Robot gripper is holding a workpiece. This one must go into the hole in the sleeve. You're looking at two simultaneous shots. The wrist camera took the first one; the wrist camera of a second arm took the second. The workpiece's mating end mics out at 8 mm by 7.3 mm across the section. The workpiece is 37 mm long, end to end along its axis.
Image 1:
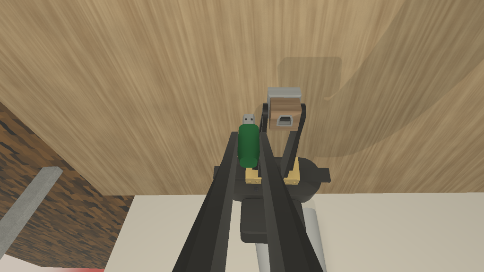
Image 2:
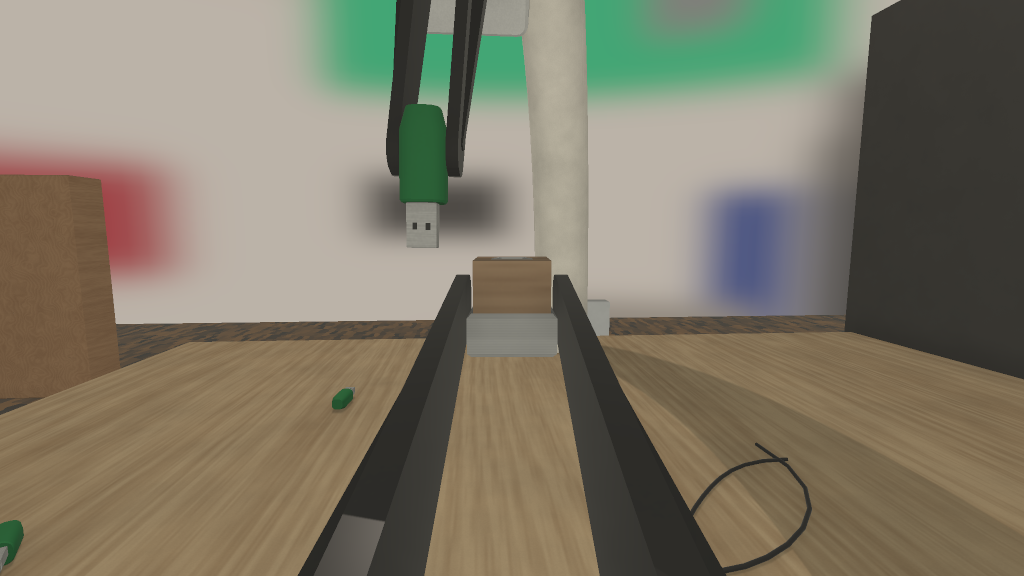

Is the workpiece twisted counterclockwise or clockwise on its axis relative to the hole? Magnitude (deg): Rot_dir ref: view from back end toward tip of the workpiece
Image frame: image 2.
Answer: Clockwise, 1 degree
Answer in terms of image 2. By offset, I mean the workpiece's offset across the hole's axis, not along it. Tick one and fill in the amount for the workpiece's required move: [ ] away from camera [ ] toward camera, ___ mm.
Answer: Toward camera, 7.0 mm
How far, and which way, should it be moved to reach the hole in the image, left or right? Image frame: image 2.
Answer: 23.4 mm right
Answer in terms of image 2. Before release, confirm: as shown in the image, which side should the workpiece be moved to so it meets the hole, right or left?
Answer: Right
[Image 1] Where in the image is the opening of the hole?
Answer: (285,120)
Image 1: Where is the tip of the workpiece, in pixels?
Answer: (248,117)
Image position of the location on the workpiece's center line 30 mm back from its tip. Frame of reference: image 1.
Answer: (248,153)
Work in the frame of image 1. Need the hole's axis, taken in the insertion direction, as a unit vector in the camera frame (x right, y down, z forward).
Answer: [0.04, -0.73, 0.68]
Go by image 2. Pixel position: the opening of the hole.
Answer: (512,258)
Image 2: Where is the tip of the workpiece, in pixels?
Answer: (424,247)
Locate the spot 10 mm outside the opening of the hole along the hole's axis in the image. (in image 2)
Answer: (512,220)
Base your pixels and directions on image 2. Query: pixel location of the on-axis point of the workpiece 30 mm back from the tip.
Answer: (424,134)
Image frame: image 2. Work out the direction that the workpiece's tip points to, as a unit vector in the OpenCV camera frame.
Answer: [-0.02, 1.00, 0.10]
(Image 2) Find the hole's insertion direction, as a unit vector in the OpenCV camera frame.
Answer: [0.00, 0.99, 0.12]
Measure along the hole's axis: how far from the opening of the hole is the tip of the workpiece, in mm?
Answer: 2.6 mm
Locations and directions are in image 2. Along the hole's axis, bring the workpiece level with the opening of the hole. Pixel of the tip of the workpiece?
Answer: (424,257)
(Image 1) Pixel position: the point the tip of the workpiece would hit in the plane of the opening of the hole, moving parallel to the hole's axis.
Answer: (248,115)
